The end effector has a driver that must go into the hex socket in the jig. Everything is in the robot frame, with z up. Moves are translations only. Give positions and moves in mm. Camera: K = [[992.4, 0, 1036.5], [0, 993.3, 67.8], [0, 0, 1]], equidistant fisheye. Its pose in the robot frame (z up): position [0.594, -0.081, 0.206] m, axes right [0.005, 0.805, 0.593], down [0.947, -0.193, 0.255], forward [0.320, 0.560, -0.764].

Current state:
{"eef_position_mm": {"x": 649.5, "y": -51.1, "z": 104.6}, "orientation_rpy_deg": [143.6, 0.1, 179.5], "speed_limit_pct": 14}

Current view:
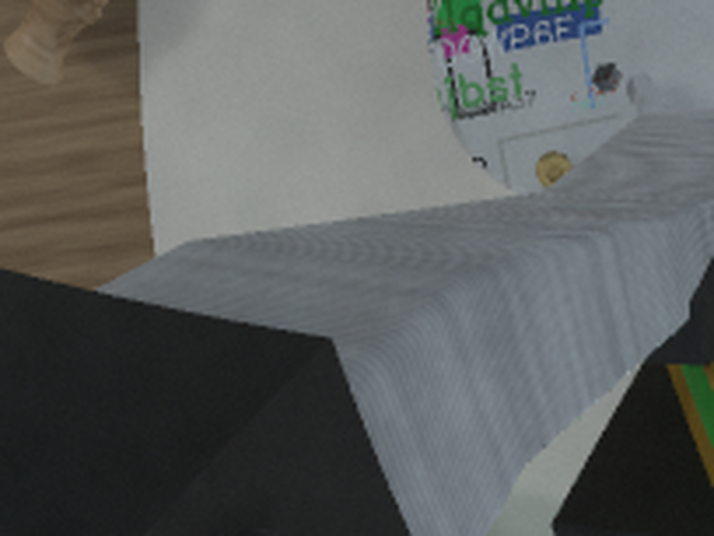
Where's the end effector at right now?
{"x": 649.5, "y": -51.1, "z": 104.6}
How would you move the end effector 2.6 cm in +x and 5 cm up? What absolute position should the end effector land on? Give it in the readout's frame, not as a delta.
{"x": 675.5, "y": -51.1, "z": 154.6}
